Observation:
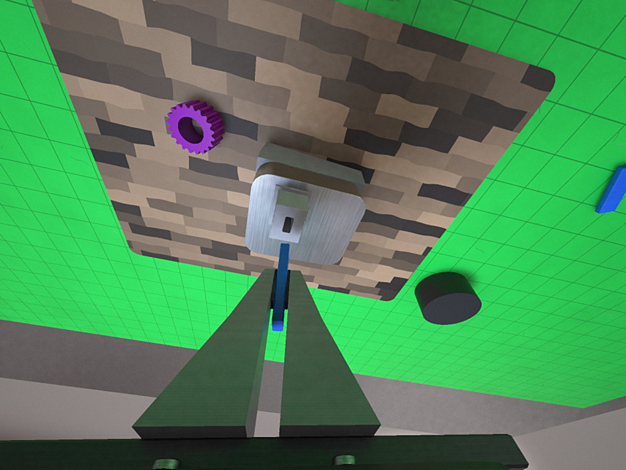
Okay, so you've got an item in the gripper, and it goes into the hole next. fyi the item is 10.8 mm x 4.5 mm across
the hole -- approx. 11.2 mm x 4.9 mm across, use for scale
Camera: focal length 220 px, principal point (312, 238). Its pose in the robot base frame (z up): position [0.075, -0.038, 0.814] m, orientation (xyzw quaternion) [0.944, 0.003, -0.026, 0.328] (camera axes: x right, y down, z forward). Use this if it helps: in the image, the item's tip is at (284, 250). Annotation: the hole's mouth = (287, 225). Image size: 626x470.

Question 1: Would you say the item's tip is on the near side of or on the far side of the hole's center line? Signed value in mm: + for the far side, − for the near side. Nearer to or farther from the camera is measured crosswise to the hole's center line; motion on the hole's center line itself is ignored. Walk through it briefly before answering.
Leading end at (284, 250), hole at (287, 225)
Gap along the axis ≈ 17.9 mm
Pushed straight in, it lands at (286, 229)
Its miss has a component of 4.1 px to the far side
Scale that way ≈ 1.39 px/mm
Offset = 4.1 / 1.39 = 2.9 mm
=> +2.9
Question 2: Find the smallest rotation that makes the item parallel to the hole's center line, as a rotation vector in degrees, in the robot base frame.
[-7, 2, 1]
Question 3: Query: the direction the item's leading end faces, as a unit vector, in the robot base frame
[-0.06, 0.15, -0.99]
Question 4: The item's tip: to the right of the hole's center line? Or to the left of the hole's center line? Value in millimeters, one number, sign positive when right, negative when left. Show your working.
Leading end at (284, 250), hole at (287, 225)
Gap along the axis ≈ 17.9 mm
Pushed straight in, it lands at (286, 229)
Its miss has a component of 0.9 px left
Scale that way ≈ 1.75 px/mm
Offset = 0.9 / 1.75 = 0.5 mm
=> -0.5
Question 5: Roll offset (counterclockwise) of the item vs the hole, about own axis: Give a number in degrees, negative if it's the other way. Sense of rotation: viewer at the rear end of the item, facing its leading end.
+10
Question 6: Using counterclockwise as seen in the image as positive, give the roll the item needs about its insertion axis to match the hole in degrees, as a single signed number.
-10
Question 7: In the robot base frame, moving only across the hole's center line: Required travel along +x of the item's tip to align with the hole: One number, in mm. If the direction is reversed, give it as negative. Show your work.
Move right ≈ 0.5 mm, along [0.98, -0.15, -0.09]
Move to the far side ≈ -2.9 mm, along [-0.15, -0.99, -0.01]
x: 0.5 × 0.98 + -2.9 × -0.15 = 0.9 mm
=> +0.9
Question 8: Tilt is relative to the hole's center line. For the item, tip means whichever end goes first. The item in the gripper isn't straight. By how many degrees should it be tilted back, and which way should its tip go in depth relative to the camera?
7°, tip away from the camera
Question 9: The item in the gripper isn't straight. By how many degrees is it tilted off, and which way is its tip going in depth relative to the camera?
7°, tip toward the camera
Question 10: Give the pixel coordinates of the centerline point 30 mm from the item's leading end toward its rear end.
(279, 304)
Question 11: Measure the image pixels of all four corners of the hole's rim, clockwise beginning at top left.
(285, 216), (294, 218), (290, 233), (281, 231)
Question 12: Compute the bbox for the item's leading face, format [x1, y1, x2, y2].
[280, 242, 289, 256]
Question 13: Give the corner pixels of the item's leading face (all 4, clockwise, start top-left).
(280, 242), (289, 243), (289, 256), (280, 256)
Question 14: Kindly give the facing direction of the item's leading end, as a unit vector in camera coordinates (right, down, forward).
[-0.01, -0.73, 0.69]
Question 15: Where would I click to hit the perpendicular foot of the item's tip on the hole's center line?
(286, 245)
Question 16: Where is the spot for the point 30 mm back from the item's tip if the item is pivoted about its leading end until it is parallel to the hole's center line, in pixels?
(280, 299)
